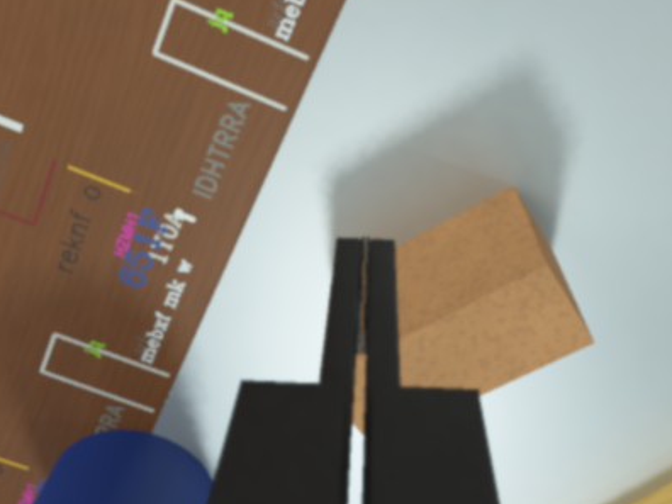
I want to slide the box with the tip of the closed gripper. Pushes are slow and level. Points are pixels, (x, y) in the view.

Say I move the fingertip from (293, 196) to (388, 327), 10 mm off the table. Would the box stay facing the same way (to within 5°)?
No
